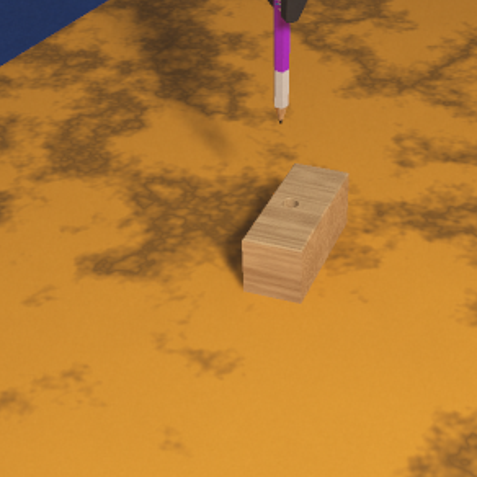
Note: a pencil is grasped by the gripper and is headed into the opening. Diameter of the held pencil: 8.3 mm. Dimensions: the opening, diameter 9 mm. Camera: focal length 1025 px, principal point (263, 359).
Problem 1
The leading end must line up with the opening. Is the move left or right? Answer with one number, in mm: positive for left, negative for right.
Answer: -5.0
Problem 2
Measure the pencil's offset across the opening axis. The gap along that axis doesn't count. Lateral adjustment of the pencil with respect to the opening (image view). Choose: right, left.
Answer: Right
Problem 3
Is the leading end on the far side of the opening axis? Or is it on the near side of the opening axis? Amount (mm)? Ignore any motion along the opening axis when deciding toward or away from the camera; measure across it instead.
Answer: Far side, 13.6 mm
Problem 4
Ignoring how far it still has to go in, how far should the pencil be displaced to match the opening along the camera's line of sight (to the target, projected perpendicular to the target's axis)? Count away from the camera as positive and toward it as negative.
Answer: -13.6 mm
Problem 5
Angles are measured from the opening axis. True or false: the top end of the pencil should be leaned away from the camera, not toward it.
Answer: True
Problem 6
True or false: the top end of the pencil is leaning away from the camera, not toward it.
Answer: False
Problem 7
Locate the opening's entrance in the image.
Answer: (290, 203)
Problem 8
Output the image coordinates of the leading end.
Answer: (280, 123)
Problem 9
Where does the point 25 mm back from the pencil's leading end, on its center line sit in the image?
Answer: (281, 87)
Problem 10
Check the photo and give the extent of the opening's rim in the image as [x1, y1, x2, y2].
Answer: [282, 198, 298, 207]
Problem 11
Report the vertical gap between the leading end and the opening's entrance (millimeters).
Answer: 40.7 mm
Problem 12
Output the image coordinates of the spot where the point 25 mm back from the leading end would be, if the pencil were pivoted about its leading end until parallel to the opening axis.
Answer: (280, 80)
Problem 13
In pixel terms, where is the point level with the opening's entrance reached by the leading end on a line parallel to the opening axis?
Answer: (281, 189)
